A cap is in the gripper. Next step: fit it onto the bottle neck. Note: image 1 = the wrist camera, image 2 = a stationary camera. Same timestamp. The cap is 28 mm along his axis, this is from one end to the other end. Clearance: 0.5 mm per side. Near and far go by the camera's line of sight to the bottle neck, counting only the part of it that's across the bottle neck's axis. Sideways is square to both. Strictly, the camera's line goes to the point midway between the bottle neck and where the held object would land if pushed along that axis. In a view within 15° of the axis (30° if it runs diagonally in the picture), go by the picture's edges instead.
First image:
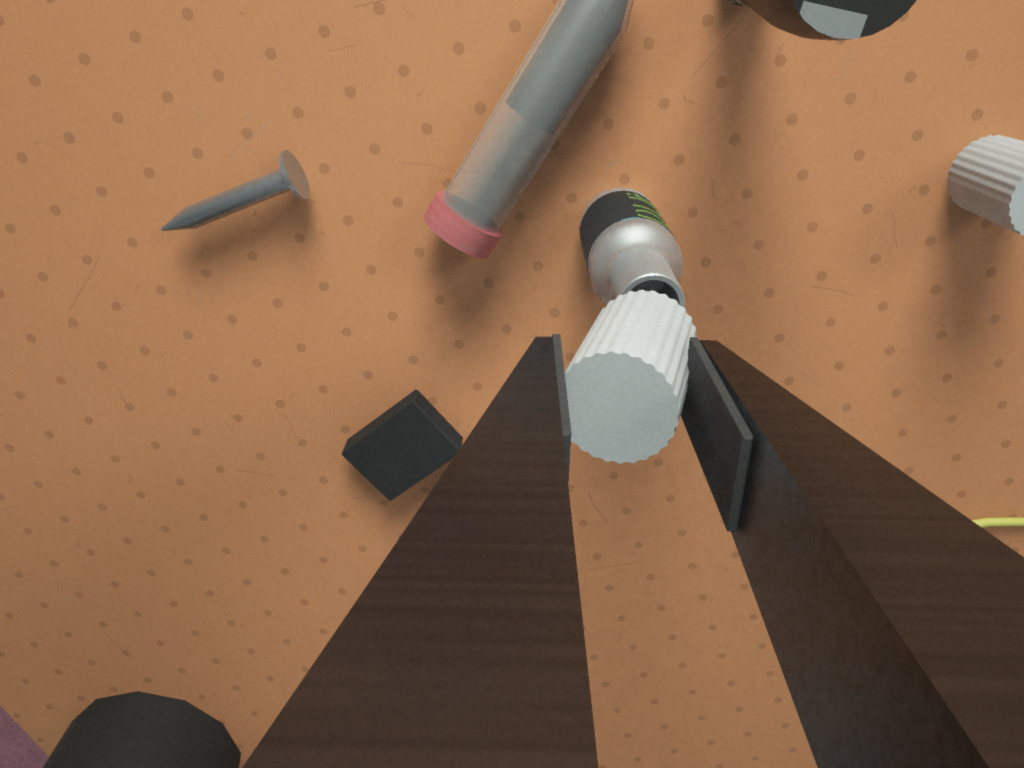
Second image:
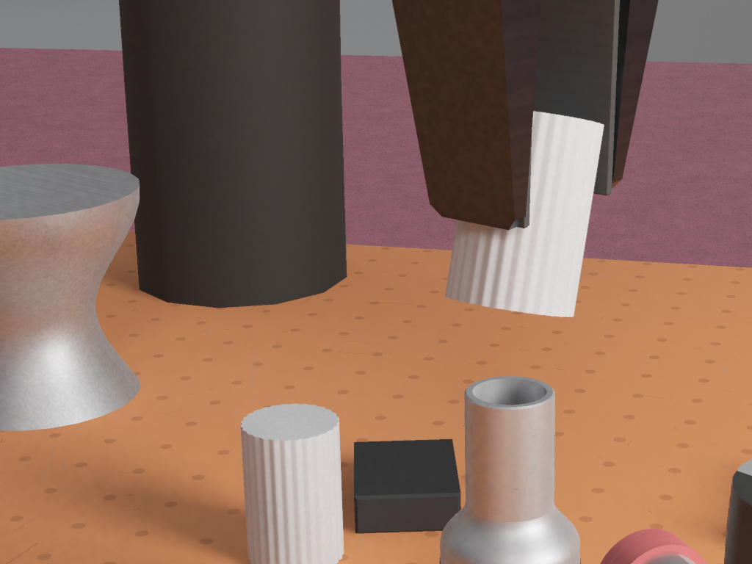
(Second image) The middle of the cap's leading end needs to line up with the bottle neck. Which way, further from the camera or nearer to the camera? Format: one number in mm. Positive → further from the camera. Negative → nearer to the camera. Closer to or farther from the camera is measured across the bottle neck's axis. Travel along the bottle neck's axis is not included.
-3.5
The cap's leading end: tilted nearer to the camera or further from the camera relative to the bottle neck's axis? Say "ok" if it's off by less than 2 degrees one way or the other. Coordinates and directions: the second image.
nearer
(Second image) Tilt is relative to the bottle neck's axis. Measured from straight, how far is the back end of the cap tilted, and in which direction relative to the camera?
14°, away from the camera
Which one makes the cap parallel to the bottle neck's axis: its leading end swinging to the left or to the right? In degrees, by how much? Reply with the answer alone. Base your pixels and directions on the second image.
9 degrees right
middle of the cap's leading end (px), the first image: (644, 339)
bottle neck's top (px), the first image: (651, 306)
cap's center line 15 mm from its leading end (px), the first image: (630, 373)
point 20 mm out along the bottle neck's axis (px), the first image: (668, 347)
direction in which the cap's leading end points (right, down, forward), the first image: [0.30, -0.43, 0.85]
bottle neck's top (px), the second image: (509, 391)
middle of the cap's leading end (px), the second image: (509, 306)
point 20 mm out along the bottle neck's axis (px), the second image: (509, 261)
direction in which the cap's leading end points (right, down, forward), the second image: [-0.15, 0.99, 0.07]
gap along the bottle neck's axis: 12.1 mm
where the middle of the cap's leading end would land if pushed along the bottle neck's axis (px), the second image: (509, 382)
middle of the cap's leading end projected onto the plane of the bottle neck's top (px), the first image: (635, 315)
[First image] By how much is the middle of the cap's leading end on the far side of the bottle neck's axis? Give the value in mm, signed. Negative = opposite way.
0.6
